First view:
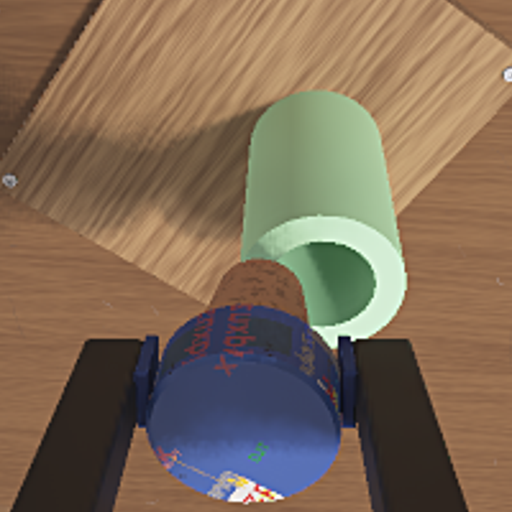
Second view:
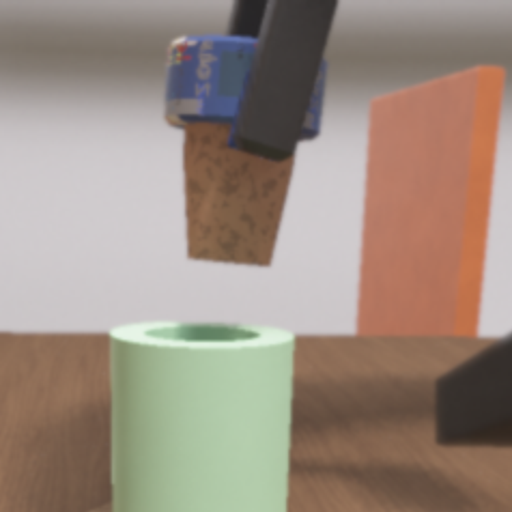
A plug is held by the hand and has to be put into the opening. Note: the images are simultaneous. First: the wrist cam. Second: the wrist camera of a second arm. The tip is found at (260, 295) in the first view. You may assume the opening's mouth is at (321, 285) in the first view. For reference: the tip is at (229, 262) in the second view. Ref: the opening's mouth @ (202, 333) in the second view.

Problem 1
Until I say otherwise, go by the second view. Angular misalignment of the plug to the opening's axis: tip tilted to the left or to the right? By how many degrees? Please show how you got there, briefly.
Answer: Tip at (229, 262)
30 mm back along its center line: (242, 119)
If it were straight, that would be at (232, 117)
The difference has a component of 10.1 px to the right
At about 4.67 px/mm, that's 10.1 / 4.67 = 2.2 mm
Its tail end leans asin(2.2 / 30) = 4° that way, so its tip points to the left
So: 4° left

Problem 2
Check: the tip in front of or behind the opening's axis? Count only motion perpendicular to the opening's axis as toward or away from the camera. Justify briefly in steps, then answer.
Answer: The second view: tip at (229, 262), opening at (202, 333)
The first view: tip at (260, 295), opening at (321, 285)
Let g be the gap along the axis, d the offset away from the second view's camera, and s the offset to the right in the second view
s ≈ 5.5 mm
In the second view it looks 15.6 mm out along the axis: 0.99 g + 0.13 d = 15.6
In the first view it looks -13.3 mm across the axis (right is positive): -0.98 d + 0.22 s = -13.3
Solving: g = 13.8 mm, d = 14.8 mm
So: Behind

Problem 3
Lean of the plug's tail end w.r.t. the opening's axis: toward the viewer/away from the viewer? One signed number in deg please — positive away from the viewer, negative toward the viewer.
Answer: 3
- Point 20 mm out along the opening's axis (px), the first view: (324, 342)
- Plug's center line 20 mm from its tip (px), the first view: (253, 352)
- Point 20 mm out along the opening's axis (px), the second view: (203, 236)
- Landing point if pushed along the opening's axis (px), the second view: (227, 325)
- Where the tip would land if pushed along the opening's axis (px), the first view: (262, 258)
